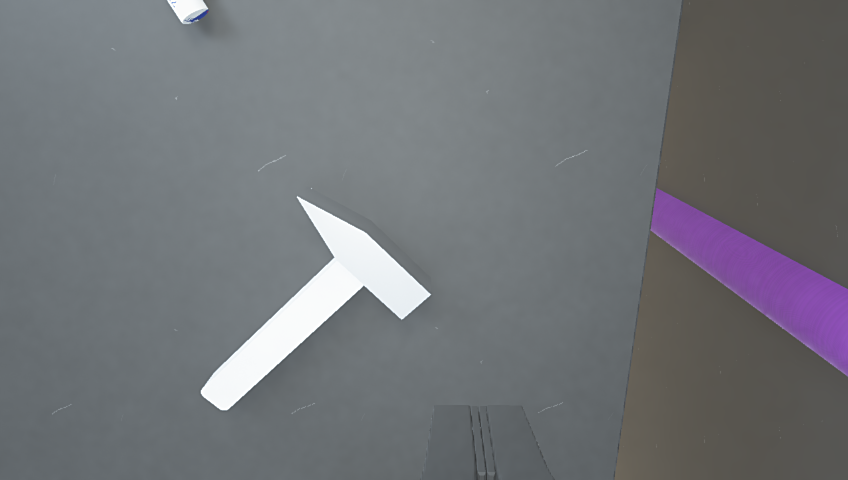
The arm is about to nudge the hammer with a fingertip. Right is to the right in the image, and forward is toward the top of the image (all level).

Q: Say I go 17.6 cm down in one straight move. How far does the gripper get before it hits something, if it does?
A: All the way
